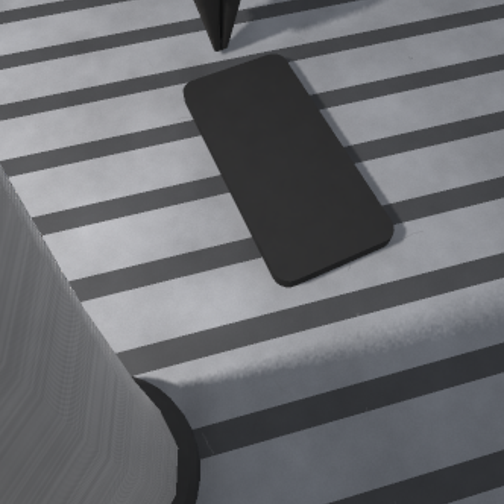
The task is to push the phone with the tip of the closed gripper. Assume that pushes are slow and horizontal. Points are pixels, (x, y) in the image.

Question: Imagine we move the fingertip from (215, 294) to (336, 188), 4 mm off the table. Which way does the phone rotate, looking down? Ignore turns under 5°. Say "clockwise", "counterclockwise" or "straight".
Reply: counterclockwise
